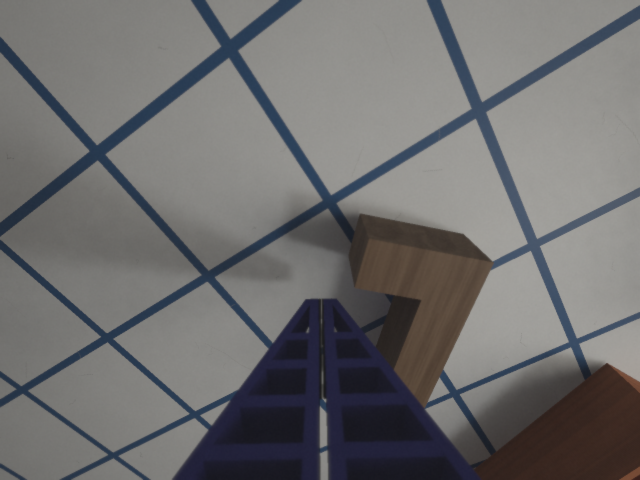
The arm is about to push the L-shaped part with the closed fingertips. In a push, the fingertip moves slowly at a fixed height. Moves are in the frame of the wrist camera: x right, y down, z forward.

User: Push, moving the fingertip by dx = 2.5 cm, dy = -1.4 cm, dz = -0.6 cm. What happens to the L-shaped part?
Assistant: It slides, and turns clockwise by about 20° (seen from above).

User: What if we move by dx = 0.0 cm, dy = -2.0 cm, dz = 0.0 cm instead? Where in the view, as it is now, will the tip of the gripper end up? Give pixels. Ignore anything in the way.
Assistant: (321, 250)
